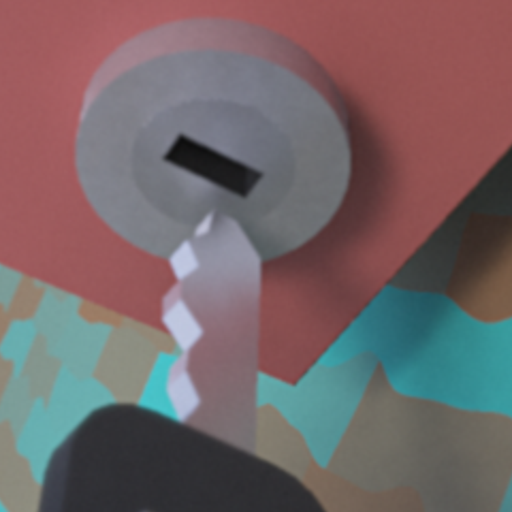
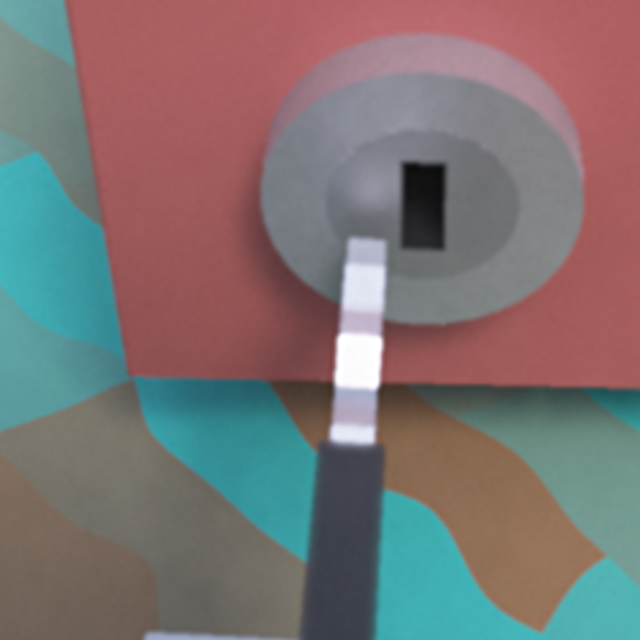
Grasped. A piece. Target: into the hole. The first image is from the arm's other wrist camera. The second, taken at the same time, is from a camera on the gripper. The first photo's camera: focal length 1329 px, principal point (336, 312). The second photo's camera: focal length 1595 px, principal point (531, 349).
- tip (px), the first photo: (216, 224)
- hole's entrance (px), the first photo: (213, 166)
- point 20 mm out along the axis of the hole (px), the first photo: (201, 346)
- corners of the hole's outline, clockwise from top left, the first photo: (179, 132), (264, 173), (245, 198), (161, 159)
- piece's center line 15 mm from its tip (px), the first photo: (208, 358)
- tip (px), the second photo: (366, 251)
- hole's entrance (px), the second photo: (423, 206)
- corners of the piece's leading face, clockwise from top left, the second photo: (349, 238), (385, 241), (383, 264), (347, 261)
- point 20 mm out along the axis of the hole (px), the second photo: (415, 423)
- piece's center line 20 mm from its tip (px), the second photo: (349, 474)
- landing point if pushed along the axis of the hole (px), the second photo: (368, 233)
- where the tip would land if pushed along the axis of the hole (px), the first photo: (217, 209)
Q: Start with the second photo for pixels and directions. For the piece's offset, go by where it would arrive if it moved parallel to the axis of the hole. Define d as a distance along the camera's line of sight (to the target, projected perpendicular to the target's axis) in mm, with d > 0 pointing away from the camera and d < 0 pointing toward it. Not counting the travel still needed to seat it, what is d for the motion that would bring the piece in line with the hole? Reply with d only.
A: -3
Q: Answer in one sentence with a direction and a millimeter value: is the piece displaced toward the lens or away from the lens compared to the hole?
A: It is displaced 3 mm away from the lens.
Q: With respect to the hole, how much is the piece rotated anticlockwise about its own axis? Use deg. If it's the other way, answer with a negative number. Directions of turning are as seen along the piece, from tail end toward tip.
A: -4
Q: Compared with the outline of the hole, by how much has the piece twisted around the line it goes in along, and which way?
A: Clockwise, 4°.
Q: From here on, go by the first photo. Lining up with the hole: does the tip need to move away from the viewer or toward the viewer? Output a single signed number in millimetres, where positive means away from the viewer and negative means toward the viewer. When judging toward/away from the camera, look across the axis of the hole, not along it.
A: -4
